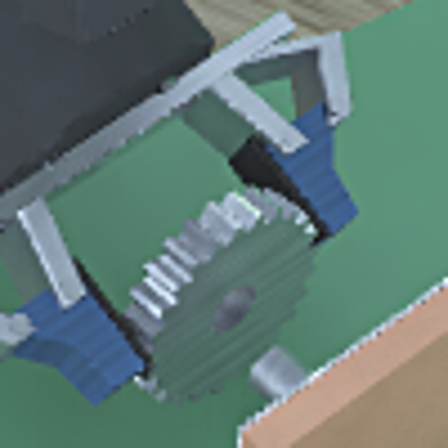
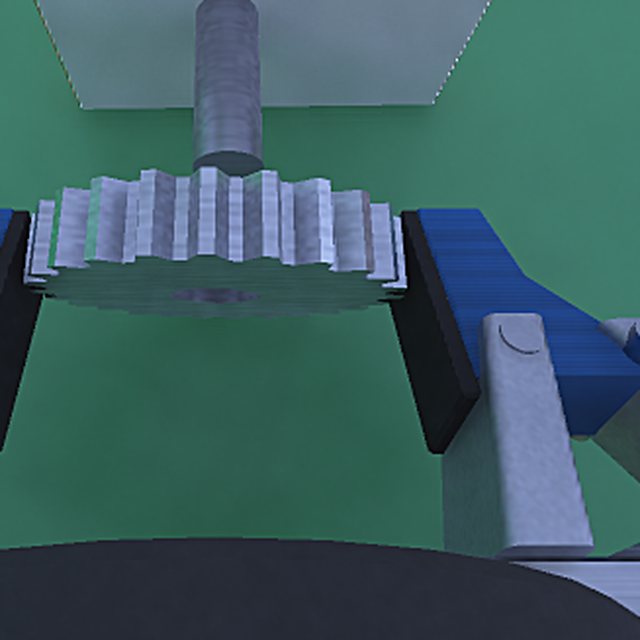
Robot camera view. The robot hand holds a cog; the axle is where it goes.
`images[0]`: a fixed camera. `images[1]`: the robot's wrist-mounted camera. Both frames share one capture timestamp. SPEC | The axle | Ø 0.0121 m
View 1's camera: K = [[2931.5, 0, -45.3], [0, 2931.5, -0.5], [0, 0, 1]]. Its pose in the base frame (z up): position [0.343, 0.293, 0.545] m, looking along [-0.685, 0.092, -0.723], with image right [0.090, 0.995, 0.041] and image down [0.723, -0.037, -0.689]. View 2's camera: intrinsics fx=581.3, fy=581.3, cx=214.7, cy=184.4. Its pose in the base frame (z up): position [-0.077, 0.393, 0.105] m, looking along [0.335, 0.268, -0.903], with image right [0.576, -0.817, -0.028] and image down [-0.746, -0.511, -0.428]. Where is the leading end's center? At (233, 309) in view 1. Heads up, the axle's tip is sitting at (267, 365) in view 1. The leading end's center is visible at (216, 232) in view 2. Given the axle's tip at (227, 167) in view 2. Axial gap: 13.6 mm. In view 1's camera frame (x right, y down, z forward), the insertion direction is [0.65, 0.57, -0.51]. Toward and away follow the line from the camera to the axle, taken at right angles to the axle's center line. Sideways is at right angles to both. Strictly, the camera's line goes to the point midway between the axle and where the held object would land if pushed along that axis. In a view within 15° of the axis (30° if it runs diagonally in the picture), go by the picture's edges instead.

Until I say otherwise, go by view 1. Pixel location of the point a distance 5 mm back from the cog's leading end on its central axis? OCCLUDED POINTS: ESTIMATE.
(218, 296)
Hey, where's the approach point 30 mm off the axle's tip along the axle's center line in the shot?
(175, 282)
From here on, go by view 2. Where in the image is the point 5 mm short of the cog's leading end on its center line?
(215, 265)
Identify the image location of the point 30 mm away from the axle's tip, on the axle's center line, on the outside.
(229, 349)
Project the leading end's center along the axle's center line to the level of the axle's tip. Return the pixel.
(216, 153)
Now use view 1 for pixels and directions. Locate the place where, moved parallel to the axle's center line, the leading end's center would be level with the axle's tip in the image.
(276, 347)
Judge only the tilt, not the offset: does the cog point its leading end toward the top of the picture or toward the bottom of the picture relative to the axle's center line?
Up
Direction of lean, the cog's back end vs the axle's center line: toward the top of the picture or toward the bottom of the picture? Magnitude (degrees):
2 deg down
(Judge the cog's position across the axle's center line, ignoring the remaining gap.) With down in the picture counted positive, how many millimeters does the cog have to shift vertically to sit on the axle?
4.3 mm
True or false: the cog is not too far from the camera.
True
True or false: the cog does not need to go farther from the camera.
False
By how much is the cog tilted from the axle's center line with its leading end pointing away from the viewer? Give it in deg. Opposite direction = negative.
-5
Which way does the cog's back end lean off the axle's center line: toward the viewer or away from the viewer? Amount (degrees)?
5 deg away
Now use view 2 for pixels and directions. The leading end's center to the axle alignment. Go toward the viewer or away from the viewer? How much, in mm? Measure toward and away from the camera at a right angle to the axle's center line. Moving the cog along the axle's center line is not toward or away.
5.1 mm away
